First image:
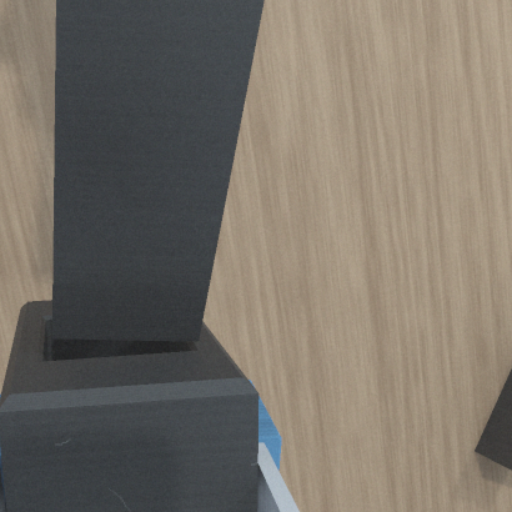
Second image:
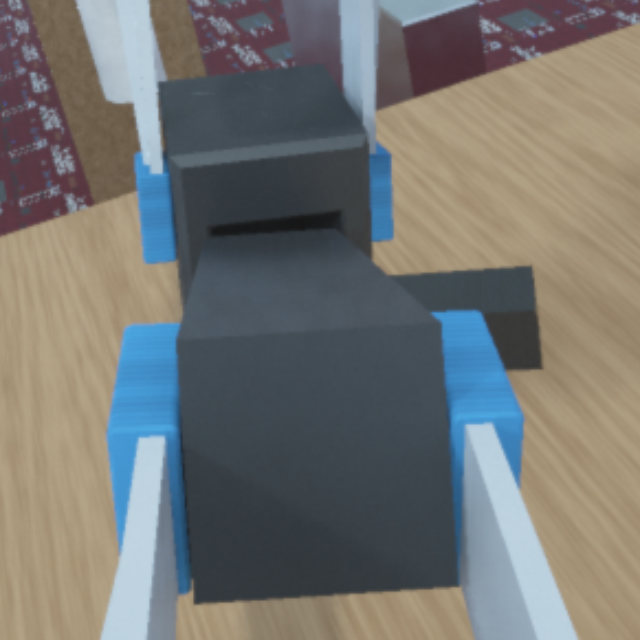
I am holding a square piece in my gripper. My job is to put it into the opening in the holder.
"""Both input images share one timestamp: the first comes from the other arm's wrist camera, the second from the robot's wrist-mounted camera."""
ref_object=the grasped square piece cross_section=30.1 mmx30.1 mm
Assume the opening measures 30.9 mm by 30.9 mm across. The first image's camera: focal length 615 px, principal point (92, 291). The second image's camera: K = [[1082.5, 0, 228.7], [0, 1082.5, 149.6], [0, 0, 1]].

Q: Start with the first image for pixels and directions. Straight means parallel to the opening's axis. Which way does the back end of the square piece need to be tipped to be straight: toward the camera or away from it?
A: The back end needs to be tipped away from the camera.
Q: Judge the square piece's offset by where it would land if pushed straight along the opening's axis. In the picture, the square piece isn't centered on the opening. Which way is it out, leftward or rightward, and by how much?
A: Rightward, 2.5 mm
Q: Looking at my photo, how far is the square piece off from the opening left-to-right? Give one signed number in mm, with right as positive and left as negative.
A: +2.5 mm
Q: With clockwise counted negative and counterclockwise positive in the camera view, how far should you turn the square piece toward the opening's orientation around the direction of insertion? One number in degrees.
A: +2°
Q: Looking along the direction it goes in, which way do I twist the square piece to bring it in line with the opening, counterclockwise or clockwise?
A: Twist it 2° counterclockwise.
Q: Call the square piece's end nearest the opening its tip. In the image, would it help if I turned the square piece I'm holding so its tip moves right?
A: Yes
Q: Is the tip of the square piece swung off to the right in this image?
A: No.
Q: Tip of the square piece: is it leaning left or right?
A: Left.
